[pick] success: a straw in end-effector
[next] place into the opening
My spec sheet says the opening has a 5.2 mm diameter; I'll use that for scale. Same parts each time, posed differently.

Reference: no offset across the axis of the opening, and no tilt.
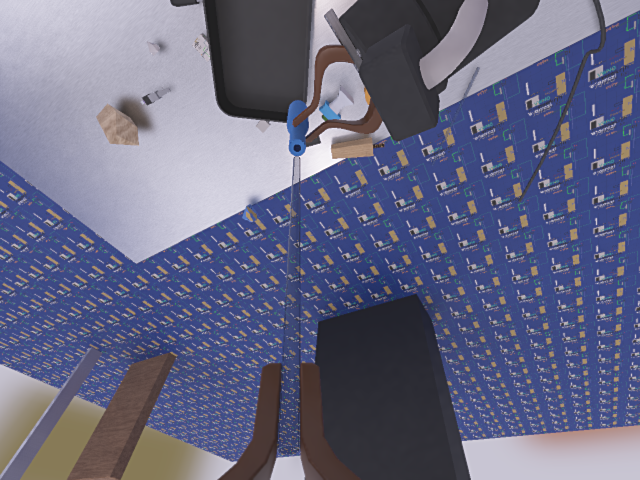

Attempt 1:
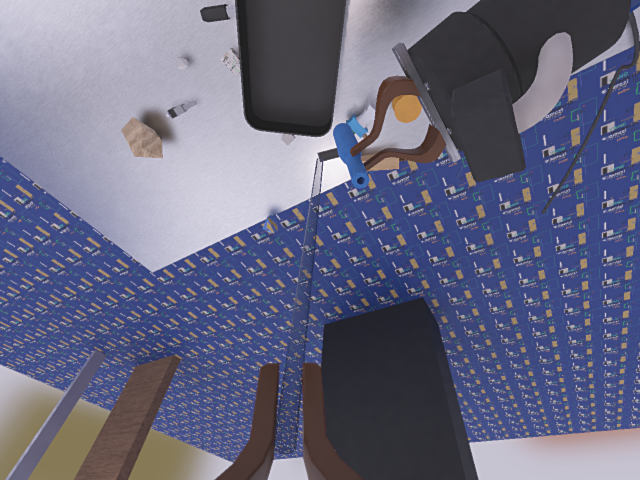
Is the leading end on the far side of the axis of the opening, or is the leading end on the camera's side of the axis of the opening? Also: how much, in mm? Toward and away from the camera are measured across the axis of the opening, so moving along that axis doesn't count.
23 mm to the camera's side

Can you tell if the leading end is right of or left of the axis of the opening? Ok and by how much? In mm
21 mm left

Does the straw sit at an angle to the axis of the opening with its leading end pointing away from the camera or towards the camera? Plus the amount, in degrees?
1.9° away

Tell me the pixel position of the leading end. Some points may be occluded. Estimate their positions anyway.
[320, 160]

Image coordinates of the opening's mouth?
[360, 180]

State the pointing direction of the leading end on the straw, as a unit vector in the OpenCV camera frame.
[0.04, -0.58, 0.82]

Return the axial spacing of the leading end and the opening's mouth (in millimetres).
4

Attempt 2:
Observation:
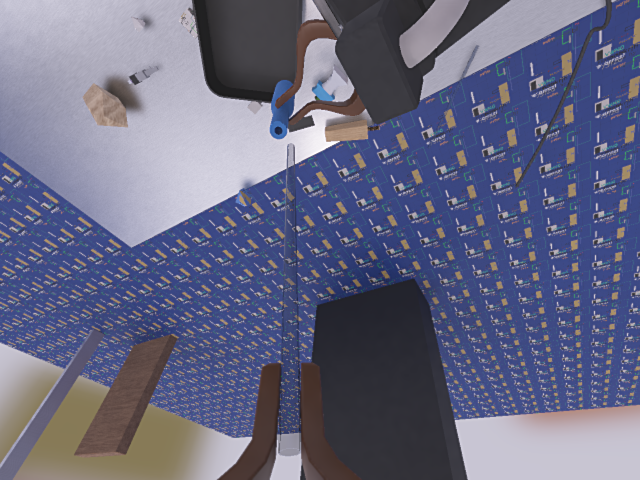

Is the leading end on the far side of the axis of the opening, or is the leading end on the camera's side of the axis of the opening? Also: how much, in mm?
1 mm to the far side

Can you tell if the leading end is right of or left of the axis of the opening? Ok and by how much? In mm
9 mm right

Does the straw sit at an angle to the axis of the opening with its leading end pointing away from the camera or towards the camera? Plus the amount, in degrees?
0.0°

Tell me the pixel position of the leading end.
[290, 146]

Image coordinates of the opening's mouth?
[278, 130]

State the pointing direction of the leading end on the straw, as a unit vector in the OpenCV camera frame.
[-0.07, -0.62, 0.78]

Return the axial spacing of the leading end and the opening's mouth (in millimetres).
21

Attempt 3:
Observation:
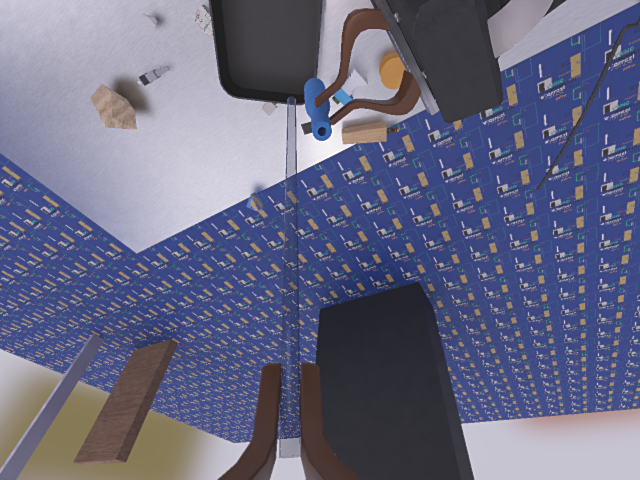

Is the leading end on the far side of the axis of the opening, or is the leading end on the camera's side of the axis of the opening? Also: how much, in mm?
18 mm to the camera's side

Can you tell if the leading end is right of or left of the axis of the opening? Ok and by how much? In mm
16 mm left

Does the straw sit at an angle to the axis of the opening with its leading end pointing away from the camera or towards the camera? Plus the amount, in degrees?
11.7° towards

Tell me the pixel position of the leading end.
[291, 100]

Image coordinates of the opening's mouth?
[322, 131]

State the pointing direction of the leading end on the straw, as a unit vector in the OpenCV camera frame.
[-0.06, -0.76, 0.64]

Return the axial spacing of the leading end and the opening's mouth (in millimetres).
3
